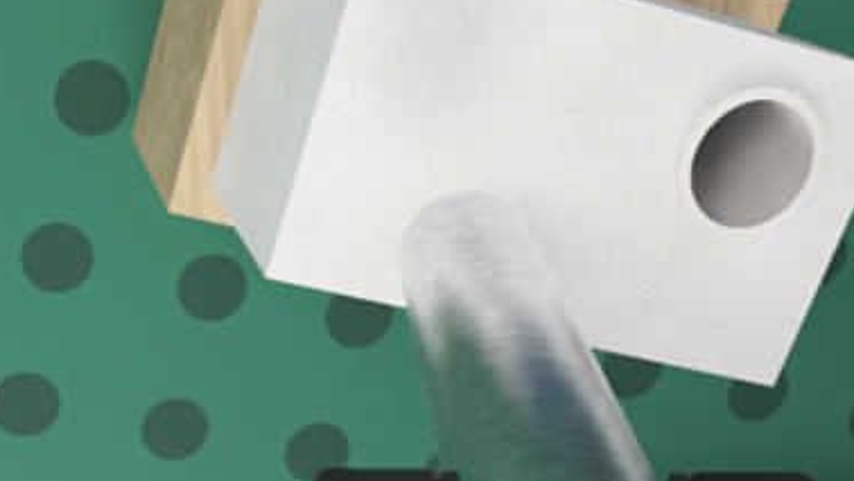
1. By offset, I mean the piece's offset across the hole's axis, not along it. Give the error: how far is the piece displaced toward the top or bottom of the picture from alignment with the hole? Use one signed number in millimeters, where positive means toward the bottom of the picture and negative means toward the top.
+6.5 mm
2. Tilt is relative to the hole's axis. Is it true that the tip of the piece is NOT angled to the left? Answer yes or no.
yes
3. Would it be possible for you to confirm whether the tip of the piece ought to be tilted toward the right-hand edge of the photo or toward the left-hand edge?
It ought to be tilted toward the left-hand edge.
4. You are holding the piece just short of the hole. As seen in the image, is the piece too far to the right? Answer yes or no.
No
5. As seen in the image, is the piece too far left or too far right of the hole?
Too far left
